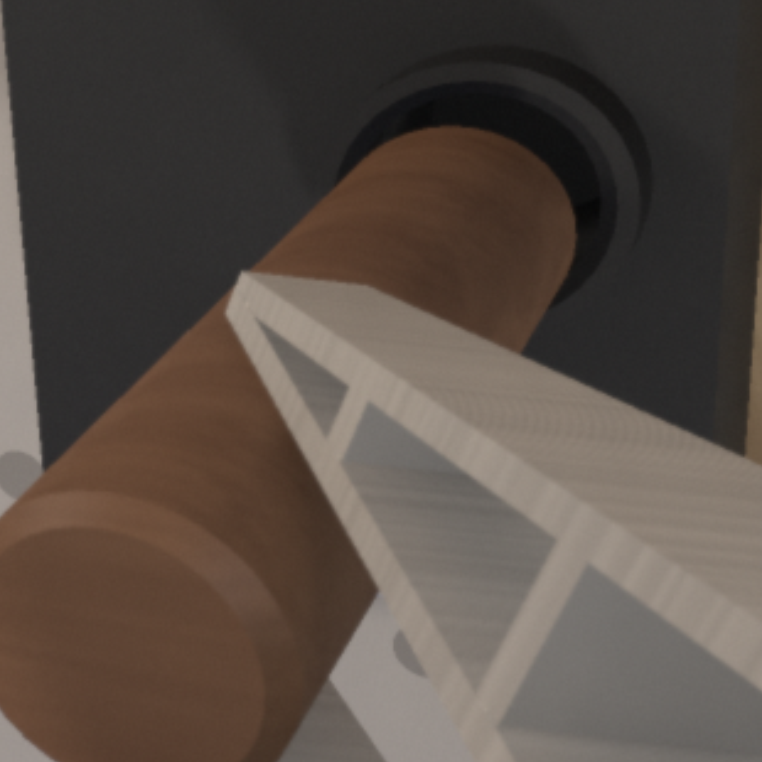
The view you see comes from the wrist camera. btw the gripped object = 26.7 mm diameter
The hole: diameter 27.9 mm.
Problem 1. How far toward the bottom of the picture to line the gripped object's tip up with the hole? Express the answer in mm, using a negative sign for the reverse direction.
-1
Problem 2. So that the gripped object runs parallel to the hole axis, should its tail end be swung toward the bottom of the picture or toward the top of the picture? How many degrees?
0°
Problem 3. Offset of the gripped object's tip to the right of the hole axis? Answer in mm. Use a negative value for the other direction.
0
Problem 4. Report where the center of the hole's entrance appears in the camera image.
(468, 206)
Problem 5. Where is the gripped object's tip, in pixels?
(452, 229)
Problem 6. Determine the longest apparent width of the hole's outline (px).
248 px
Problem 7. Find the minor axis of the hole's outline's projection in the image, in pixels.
213 px
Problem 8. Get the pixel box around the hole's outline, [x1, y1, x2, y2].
[350, 97, 597, 311]
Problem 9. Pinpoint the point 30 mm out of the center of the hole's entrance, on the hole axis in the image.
(406, 285)
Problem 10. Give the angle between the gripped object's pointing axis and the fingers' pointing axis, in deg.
38°
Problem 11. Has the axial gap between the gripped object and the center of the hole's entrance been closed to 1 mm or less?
no
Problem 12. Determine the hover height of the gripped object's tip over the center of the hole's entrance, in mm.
8 mm
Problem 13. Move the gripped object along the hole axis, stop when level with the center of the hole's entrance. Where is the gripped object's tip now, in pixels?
(467, 210)
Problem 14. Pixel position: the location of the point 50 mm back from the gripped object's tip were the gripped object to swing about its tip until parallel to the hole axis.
(333, 380)
